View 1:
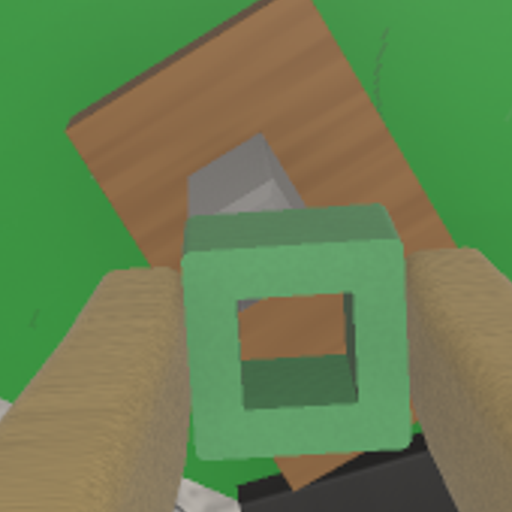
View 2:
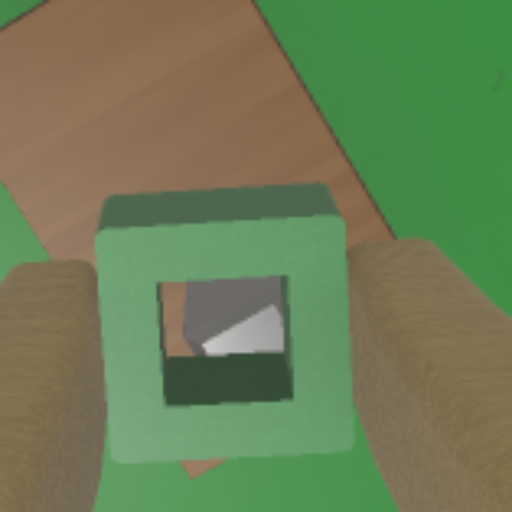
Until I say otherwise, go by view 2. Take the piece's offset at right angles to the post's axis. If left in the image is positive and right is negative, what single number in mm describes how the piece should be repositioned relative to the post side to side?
-3.6 mm
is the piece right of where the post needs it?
no
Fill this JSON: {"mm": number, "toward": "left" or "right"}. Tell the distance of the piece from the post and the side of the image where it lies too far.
{"mm": 3.6, "toward": "left"}
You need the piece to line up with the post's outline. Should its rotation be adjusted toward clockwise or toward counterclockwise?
It should be adjusted toward counterclockwise.
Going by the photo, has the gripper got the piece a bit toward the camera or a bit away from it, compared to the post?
A bit toward the camera, 7.1 mm.
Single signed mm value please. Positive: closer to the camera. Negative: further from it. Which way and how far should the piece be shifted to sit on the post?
-7.1
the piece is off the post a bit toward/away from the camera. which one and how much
toward, 7.1 mm
